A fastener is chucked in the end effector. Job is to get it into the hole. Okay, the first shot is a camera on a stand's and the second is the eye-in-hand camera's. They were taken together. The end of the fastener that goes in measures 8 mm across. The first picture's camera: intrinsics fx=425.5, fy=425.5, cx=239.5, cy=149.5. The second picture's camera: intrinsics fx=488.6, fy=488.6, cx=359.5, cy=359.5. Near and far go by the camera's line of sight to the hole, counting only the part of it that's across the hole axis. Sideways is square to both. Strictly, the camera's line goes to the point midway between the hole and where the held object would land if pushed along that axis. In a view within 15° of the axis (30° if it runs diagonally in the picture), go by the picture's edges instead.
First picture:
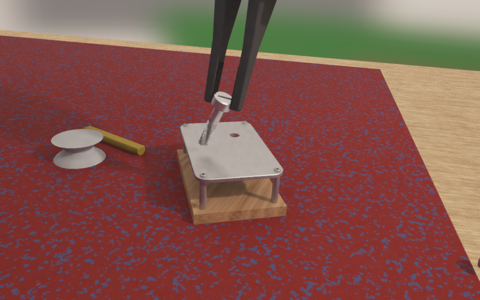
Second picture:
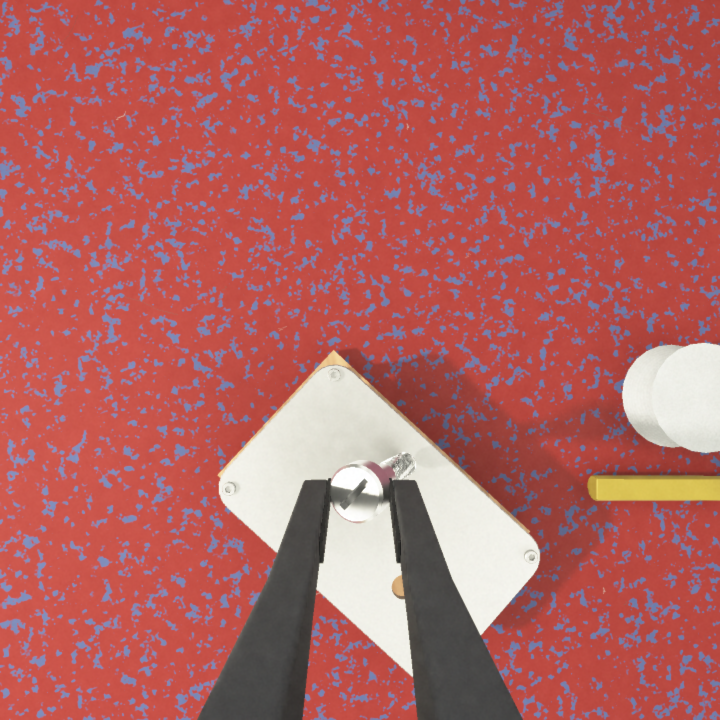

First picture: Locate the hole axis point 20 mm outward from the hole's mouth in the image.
(235, 113)
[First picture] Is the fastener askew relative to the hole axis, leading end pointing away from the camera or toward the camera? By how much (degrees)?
14° away
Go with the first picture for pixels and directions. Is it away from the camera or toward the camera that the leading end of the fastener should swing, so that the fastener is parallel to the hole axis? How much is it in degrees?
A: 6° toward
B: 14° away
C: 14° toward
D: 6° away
C
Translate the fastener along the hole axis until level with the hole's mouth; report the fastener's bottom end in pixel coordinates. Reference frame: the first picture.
(202, 152)
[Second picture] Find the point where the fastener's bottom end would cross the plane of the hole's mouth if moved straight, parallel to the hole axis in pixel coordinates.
(402, 460)
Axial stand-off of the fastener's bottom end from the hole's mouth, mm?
8 mm
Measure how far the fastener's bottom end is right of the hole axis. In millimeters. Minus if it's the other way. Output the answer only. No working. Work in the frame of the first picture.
-25
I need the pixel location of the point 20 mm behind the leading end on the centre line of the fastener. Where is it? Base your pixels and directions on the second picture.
(385, 475)
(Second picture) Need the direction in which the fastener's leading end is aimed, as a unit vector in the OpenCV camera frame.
[0.38, 0.02, 0.92]
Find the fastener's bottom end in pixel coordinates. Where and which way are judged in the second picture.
(405, 463)
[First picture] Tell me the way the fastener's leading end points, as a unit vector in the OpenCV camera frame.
[-0.40, 0.72, 0.57]
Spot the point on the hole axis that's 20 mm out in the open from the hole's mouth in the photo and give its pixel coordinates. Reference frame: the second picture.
(412, 614)
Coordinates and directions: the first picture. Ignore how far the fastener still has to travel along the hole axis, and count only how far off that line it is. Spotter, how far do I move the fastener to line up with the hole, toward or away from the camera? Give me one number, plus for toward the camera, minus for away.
-36 mm
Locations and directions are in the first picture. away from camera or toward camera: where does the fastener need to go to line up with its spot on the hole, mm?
away from camera, 36 mm
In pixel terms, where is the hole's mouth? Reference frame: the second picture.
(403, 587)
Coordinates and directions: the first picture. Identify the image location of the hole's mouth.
(234, 135)
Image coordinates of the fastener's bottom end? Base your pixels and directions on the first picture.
(202, 143)
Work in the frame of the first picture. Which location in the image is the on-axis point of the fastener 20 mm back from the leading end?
(212, 123)
